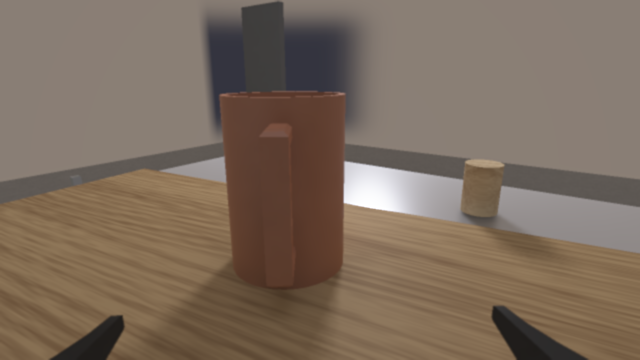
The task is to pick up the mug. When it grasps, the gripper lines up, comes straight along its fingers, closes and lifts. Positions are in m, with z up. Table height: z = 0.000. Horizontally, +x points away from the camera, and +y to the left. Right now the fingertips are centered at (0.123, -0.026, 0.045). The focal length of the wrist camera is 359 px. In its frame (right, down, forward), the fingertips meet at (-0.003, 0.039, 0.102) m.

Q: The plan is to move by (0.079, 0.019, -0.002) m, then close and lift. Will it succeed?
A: Yes.
